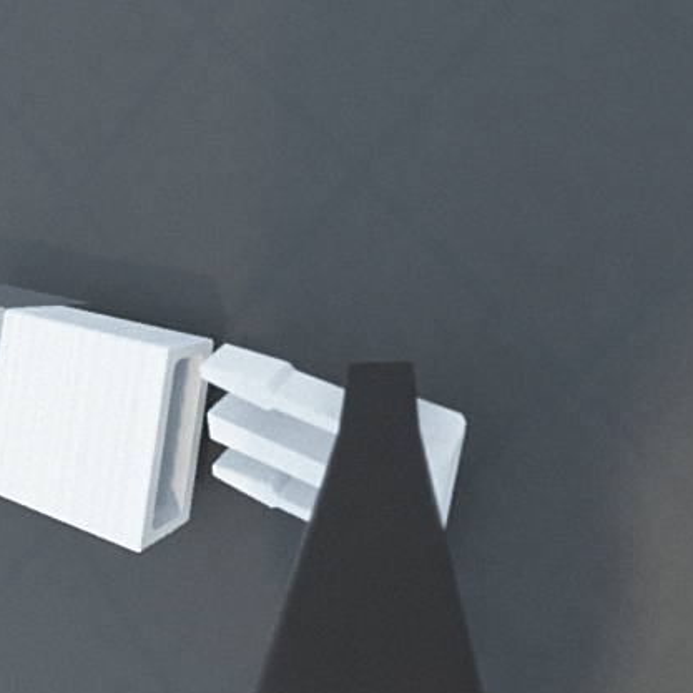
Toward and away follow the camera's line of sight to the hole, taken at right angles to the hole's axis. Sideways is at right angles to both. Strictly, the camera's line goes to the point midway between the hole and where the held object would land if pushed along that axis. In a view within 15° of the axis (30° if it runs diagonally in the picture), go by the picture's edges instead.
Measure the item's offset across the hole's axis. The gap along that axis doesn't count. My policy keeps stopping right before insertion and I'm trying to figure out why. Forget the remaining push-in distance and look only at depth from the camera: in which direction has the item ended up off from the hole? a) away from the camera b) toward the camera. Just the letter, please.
b
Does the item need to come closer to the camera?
No.
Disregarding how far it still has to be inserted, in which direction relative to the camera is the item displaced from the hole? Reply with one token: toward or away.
toward
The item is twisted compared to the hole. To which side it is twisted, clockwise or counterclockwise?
Counterclockwise
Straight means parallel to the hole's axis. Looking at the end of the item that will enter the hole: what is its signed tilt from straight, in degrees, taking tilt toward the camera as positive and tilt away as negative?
4°
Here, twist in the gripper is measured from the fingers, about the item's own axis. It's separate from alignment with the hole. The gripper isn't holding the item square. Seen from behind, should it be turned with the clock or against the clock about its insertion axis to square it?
It should be turned with the clock.
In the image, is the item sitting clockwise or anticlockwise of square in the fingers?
anticlockwise
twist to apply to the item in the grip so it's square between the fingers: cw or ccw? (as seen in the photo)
cw
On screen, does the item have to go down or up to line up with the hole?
Down
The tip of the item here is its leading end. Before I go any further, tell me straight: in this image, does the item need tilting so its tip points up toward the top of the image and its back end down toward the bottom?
No
